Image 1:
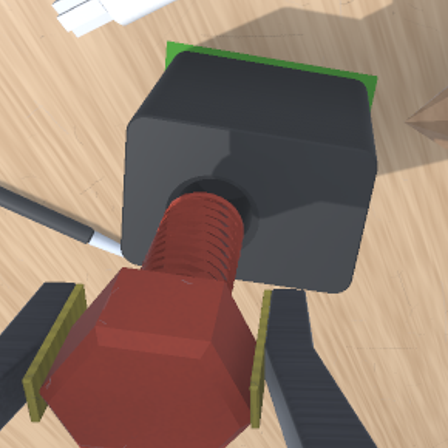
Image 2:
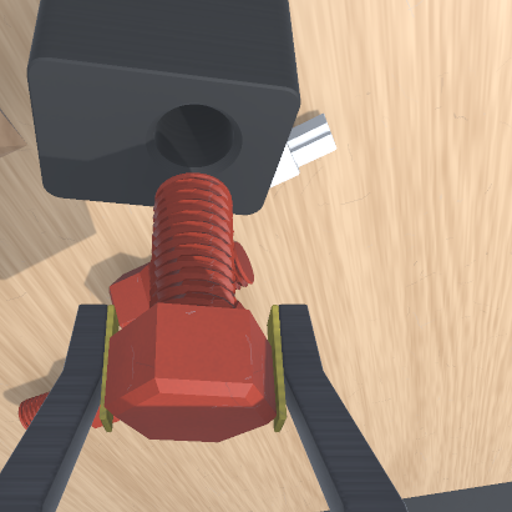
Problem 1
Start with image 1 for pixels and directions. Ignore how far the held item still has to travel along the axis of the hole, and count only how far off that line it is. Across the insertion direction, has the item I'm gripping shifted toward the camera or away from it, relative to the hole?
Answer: It has shifted toward the camera.
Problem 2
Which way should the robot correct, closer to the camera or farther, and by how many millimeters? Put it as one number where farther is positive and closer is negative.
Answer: +5.2 mm
